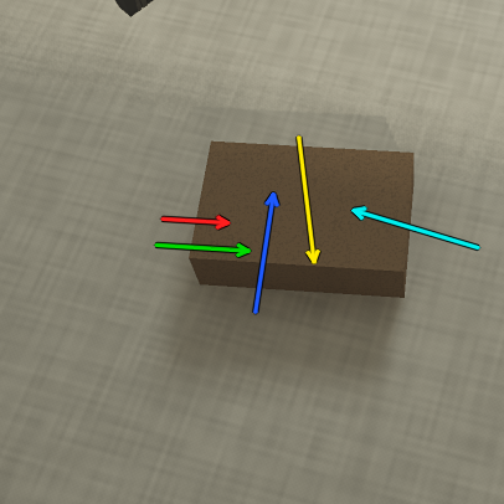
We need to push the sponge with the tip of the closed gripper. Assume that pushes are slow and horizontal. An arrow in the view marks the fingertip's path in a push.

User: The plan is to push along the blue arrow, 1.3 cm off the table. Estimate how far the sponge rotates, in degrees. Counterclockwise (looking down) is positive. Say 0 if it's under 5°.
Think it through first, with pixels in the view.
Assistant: The push goes from [255, 312] to [273, 194].
In the view, it goes mostly up.
The center of mass is at [306, 218].
The push's line passes left of the center of mass.
Pushing up, left of the center of mass, turns it clockwise.
Answer: -39
